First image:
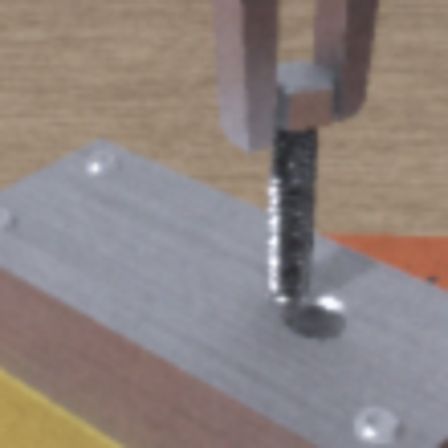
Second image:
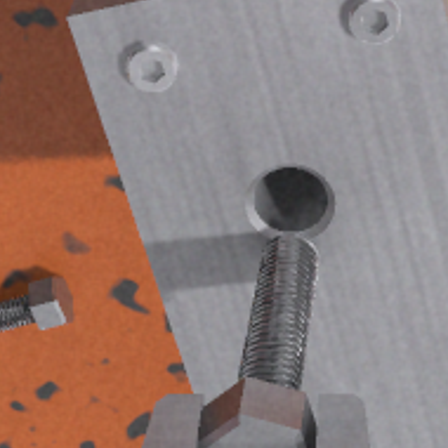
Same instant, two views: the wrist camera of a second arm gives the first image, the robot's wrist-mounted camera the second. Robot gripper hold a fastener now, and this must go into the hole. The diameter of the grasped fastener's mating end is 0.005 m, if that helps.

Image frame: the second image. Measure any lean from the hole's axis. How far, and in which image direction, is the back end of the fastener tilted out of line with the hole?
3° to the left

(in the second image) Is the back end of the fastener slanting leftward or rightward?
It slants leftward.

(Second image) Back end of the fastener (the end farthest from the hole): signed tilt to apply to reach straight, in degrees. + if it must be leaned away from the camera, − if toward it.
-5°

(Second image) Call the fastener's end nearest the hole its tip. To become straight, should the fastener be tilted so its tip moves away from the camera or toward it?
It should be tilted so its tip moves away from the camera.

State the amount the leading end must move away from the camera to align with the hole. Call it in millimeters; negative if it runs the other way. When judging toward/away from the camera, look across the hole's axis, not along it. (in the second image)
-4.8

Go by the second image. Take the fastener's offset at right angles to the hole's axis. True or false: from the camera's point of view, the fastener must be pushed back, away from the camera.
False
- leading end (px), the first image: (288, 293)
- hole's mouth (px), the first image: (317, 317)
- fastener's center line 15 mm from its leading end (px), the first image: (293, 167)
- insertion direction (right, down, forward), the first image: [0.06, 0.85, 0.52]
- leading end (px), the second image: (291, 255)
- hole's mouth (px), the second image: (290, 204)
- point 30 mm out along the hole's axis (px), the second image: (273, 423)
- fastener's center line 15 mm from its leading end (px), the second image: (271, 371)
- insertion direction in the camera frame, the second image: [0.00, -0.42, 0.91]
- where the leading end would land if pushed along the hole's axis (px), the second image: (291, 253)
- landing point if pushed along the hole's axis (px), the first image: (288, 296)

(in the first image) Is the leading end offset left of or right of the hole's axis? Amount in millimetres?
3.1 mm left

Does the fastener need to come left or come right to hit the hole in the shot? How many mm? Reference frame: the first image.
Right, 3.1 mm
